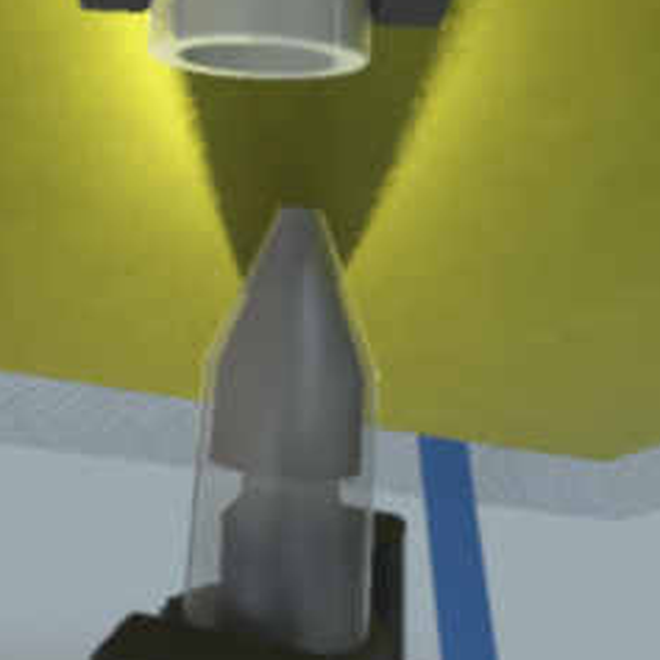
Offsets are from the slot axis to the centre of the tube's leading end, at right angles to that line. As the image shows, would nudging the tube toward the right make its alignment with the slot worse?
Yes
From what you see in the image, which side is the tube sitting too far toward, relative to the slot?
The right
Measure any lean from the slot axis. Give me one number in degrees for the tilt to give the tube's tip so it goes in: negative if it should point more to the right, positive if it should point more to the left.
+2°
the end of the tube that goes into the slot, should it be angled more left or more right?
left
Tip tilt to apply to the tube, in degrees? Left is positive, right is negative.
+2°
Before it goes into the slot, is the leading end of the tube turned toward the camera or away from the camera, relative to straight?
away
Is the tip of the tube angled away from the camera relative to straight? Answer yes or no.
yes
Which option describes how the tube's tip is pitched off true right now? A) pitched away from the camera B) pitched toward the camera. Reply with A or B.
A
